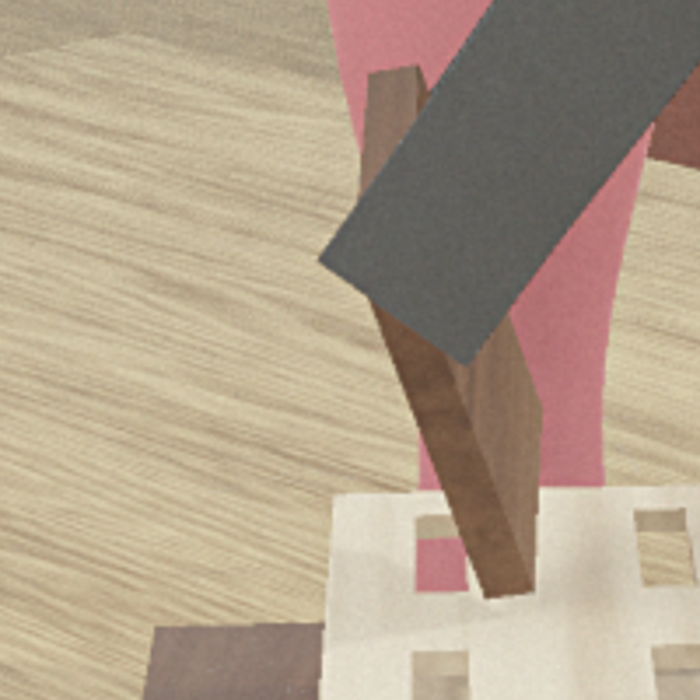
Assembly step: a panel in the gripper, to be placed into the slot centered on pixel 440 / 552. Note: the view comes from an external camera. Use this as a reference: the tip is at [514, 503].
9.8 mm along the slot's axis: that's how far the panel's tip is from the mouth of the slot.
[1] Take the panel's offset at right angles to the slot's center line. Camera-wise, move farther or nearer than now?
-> Farther
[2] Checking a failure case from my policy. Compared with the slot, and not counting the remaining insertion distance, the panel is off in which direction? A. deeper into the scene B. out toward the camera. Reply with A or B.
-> B
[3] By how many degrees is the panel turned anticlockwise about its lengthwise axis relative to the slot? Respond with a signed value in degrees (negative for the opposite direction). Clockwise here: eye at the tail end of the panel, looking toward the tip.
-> -7
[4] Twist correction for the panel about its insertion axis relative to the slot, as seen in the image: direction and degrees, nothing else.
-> counterclockwise 7°
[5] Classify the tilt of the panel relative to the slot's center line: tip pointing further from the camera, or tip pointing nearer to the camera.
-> Further
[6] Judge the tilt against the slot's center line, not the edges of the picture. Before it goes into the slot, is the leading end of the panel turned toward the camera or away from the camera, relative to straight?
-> away
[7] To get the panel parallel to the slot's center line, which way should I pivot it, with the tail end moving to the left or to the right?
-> Right
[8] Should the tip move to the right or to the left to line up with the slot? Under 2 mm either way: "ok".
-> Left
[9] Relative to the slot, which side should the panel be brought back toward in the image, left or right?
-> Left
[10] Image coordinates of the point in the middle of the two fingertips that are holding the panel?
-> [418, 264]
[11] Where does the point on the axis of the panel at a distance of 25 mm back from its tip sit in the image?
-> [463, 365]
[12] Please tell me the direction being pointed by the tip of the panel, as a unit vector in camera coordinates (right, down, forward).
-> [0.27, 0.62, 0.73]
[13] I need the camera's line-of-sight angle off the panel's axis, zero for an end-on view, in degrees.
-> 45
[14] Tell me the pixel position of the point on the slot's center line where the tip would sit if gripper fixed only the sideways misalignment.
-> [438, 478]
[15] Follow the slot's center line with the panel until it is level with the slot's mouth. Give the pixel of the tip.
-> [516, 579]
